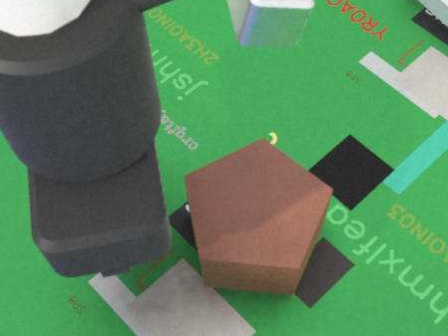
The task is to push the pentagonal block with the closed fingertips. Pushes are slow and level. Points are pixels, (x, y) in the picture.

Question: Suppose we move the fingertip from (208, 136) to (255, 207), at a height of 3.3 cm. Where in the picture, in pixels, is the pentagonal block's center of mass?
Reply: (255, 220)

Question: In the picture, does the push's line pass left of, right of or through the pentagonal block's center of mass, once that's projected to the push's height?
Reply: Through it

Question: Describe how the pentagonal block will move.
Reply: It slides along with almost no turn.
